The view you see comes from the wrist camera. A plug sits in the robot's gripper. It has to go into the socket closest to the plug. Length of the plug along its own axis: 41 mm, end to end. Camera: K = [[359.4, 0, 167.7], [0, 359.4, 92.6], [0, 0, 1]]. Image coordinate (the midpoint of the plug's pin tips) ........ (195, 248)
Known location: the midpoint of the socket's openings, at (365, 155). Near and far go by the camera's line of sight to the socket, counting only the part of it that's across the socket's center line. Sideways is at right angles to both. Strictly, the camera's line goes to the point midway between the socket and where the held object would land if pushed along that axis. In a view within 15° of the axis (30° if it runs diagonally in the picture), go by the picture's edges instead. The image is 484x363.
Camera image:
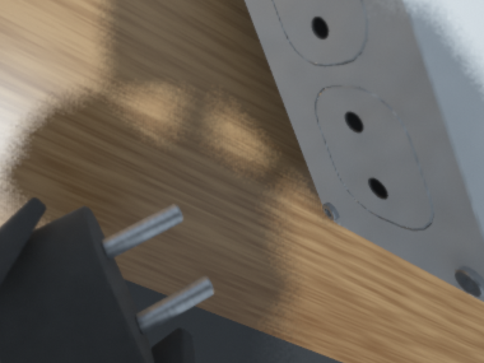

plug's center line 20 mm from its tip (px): (115, 291)
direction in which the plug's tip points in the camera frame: [0.90, -0.39, 0.20]
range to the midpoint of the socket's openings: 10.7 cm
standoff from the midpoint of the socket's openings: 50.0 mm
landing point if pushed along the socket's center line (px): (365, 155)
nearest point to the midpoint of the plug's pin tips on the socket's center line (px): (195, 248)

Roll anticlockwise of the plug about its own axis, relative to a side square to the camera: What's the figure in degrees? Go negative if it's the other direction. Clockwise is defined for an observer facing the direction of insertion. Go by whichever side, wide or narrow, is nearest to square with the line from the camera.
-29

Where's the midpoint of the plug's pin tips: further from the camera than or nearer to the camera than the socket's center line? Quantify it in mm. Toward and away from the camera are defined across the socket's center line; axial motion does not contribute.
0.0 mm

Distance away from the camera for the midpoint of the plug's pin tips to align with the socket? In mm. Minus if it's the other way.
0.0

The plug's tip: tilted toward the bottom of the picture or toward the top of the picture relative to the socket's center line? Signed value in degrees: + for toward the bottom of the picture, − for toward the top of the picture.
0

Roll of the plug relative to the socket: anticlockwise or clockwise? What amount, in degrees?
0 deg
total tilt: 0 deg
